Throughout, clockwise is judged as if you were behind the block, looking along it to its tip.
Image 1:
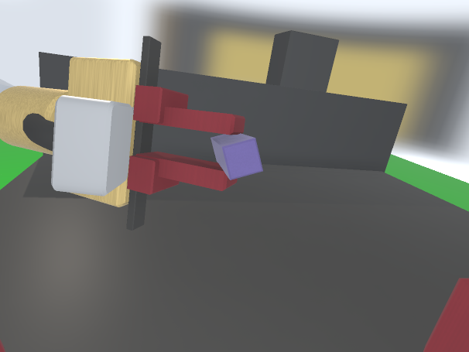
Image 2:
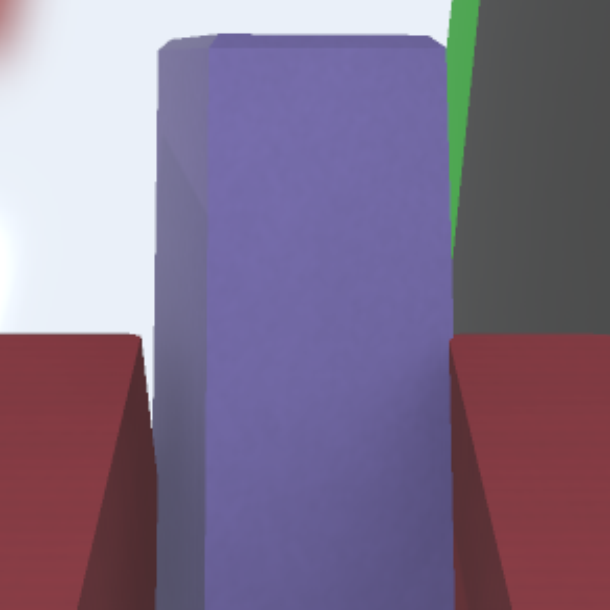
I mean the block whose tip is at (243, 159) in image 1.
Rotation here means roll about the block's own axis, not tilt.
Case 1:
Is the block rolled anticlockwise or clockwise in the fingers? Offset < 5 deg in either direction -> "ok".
Clockwise
